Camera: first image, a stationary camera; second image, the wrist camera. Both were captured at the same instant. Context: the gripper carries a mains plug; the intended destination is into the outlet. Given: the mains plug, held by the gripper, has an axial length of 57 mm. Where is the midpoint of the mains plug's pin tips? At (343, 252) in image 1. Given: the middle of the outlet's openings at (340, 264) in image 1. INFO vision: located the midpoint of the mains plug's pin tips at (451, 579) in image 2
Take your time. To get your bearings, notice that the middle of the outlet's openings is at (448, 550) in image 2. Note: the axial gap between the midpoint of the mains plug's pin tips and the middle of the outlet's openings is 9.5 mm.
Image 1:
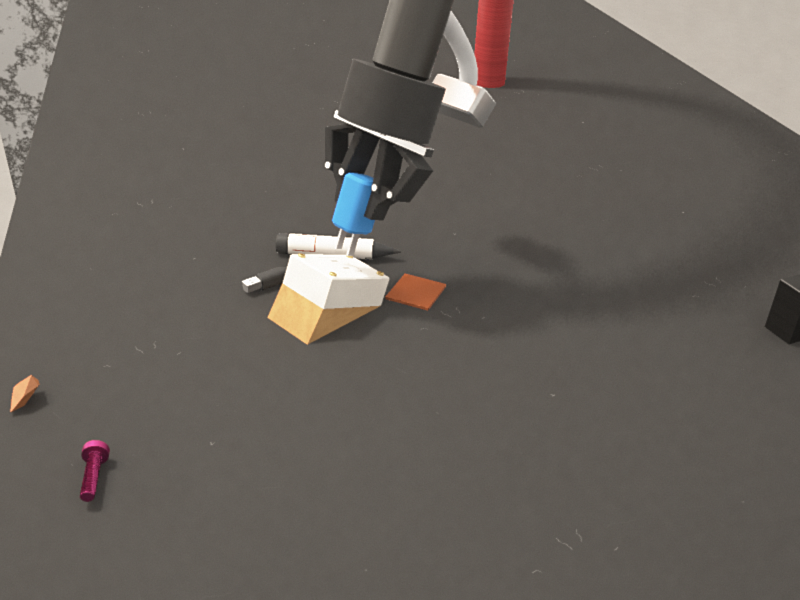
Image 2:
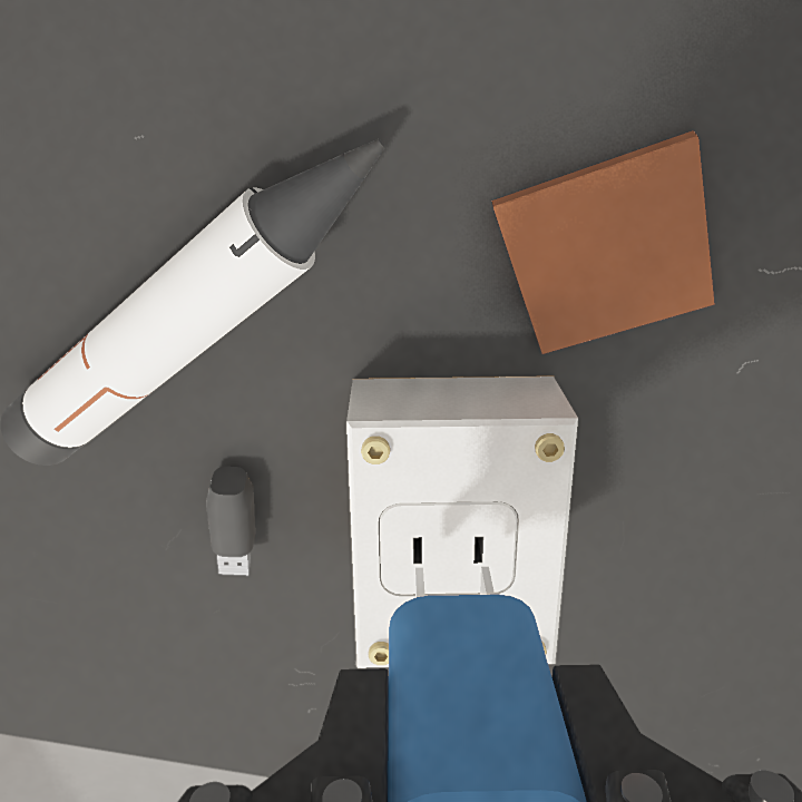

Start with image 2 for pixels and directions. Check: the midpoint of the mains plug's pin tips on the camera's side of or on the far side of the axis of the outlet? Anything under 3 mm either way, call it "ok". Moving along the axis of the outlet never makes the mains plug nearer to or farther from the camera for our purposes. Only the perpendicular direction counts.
ok
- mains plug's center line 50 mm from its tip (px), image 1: (363, 187)
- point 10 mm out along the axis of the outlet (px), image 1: (344, 251)
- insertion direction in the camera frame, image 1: [-0.30, 0.91, 0.28]
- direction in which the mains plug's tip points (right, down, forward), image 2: [-0.02, -0.37, 0.93]
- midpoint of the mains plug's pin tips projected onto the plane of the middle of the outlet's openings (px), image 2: (448, 550)
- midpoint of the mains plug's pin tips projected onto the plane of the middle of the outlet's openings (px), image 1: (340, 264)
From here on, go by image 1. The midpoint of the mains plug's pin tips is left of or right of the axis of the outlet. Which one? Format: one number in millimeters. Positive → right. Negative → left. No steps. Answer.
0.0
